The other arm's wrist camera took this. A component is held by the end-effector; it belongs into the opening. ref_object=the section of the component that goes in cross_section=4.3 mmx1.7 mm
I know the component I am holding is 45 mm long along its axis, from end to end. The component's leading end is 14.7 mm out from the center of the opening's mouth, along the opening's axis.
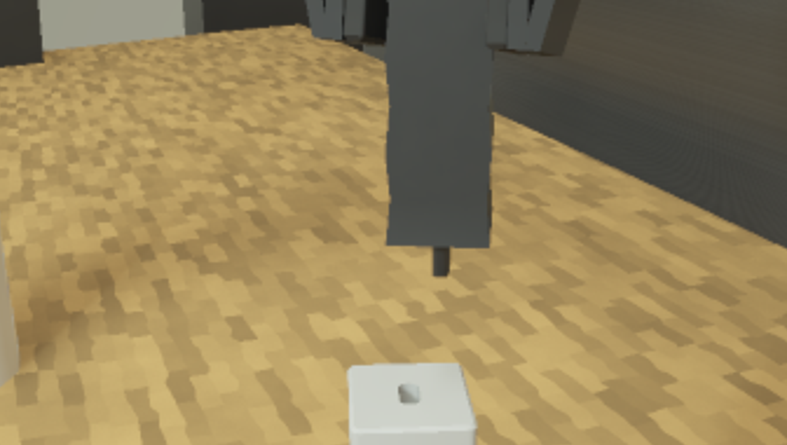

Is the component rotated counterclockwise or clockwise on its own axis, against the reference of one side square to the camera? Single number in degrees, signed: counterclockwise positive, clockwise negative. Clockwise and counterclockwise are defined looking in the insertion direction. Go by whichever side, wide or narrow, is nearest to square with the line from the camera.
-3.6
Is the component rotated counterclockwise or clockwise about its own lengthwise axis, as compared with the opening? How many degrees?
Clockwise, 9.4 degrees
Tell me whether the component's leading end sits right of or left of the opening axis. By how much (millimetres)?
Right, 3.2 mm
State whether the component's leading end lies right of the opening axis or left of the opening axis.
Right
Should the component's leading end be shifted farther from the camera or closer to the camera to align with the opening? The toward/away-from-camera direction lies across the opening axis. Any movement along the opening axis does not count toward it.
Farther
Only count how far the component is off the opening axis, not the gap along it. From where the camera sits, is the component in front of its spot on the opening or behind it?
in front
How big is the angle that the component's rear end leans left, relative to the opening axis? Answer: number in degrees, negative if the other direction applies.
0.0
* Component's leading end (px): [441, 270]
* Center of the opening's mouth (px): [409, 393]
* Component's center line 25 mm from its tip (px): [443, 24]
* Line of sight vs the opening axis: 62.5 degrees
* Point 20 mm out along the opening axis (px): [409, 217]
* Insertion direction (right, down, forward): [0.00, 0.97, 0.26]
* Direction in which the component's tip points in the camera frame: [0.00, 0.97, 0.26]
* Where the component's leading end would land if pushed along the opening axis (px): [439, 398]
